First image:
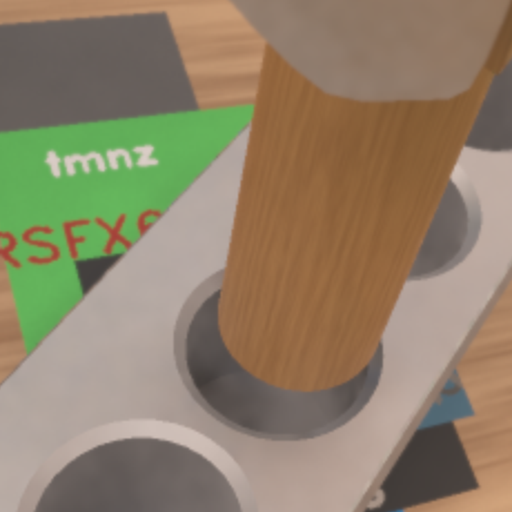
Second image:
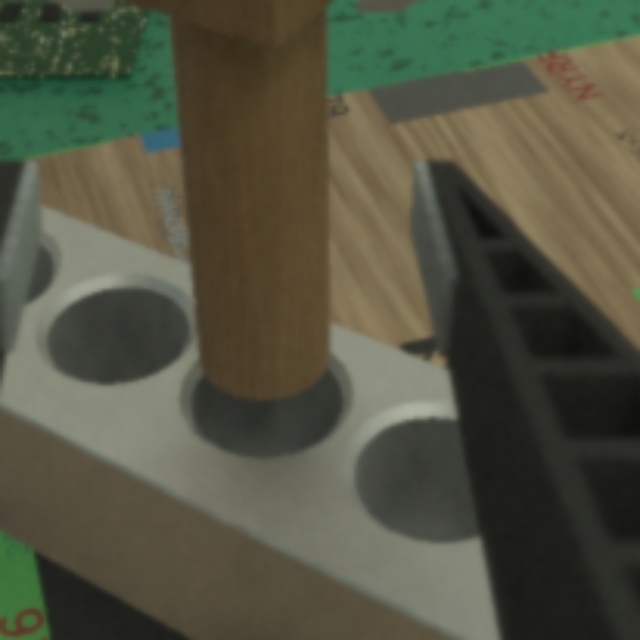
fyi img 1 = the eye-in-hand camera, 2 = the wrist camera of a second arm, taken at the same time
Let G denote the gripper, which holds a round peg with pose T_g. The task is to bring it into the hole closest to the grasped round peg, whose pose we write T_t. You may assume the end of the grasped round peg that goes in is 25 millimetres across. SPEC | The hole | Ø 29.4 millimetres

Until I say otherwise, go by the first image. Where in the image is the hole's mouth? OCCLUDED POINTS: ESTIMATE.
(280, 345)

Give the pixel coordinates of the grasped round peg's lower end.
(298, 324)

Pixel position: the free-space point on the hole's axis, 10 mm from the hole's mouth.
(289, 313)

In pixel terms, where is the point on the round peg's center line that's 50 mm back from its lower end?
(361, 115)

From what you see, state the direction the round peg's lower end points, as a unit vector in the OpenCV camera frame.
[-0.26, 0.51, 0.82]

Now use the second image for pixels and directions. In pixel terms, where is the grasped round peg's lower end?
(265, 360)

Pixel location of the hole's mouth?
(266, 393)

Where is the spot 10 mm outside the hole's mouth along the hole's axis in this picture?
(263, 354)

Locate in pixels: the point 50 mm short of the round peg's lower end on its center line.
(254, 144)

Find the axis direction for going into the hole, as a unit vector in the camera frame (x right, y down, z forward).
[0.06, 0.81, 0.59]

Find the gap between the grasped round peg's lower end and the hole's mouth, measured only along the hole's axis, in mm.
6.9 mm

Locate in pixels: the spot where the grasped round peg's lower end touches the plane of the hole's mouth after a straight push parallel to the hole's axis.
(266, 386)

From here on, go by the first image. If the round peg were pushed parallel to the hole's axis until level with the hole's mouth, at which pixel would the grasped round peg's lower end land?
(292, 346)

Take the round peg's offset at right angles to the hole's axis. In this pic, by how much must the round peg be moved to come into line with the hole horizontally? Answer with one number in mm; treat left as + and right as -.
+1.8 mm

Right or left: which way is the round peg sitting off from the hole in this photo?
right

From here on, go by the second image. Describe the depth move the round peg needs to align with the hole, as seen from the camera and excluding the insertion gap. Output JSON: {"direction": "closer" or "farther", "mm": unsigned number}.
{"direction": "closer", "mm": 1.8}

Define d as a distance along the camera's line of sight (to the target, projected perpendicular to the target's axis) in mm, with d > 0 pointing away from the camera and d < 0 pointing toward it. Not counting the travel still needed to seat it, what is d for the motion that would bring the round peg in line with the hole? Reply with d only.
-1.8
